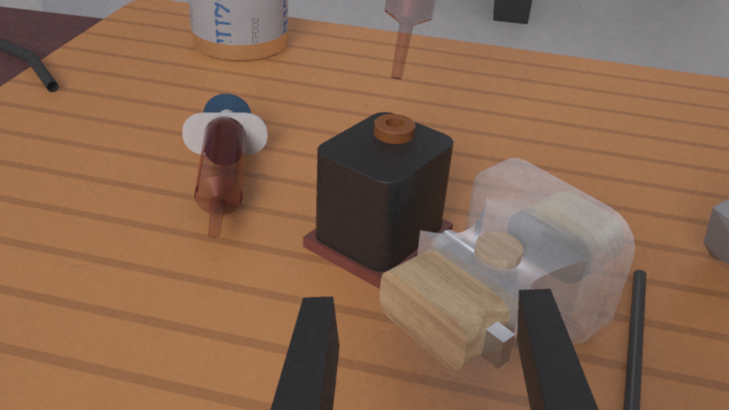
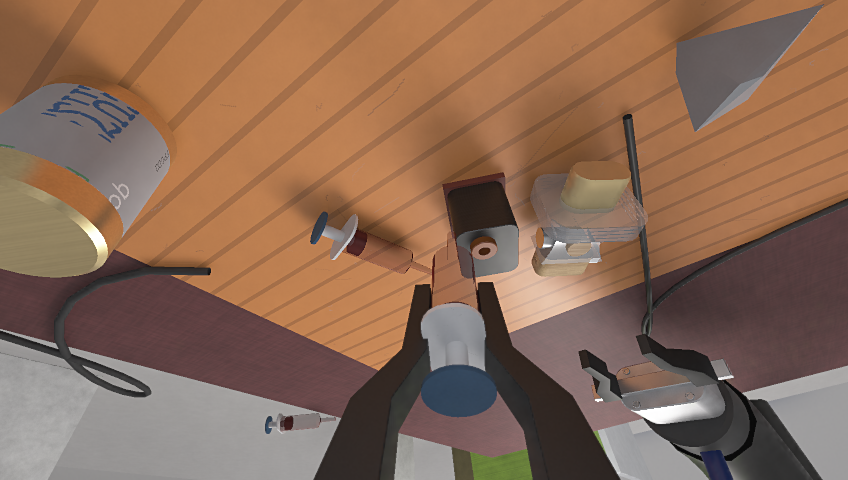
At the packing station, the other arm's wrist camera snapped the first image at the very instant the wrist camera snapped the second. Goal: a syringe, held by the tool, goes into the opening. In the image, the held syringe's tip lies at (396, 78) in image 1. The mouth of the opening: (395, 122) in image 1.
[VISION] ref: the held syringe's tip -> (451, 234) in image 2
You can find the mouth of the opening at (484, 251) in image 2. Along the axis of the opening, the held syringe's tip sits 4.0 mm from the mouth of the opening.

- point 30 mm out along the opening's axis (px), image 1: (403, 32)
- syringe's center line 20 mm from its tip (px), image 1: (407, 18)
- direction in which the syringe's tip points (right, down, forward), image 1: [-0.17, 0.93, 0.33]
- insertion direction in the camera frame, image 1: [-0.05, 0.82, 0.57]
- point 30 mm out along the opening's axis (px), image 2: (497, 303)
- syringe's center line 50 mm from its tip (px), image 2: (455, 313)
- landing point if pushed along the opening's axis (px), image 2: (450, 228)
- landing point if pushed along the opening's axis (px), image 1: (395, 88)

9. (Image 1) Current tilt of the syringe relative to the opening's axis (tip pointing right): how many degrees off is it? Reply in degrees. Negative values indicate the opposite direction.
-6

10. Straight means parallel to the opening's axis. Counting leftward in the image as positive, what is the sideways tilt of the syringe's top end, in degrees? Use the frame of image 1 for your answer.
-6°

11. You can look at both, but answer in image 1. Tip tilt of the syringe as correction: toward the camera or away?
As correction, the tip should be tilted 16° away from the camera.

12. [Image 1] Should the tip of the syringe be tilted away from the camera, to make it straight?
Yes

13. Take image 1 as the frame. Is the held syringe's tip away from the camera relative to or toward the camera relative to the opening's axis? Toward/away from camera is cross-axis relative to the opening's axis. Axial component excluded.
away

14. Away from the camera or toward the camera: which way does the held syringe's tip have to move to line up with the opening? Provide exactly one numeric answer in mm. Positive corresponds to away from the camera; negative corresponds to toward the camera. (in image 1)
-25

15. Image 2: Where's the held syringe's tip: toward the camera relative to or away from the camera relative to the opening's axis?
toward

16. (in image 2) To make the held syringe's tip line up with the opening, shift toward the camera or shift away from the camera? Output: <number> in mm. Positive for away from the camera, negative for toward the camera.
+21

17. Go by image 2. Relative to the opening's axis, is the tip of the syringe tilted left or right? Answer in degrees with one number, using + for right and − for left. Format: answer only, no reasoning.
+3
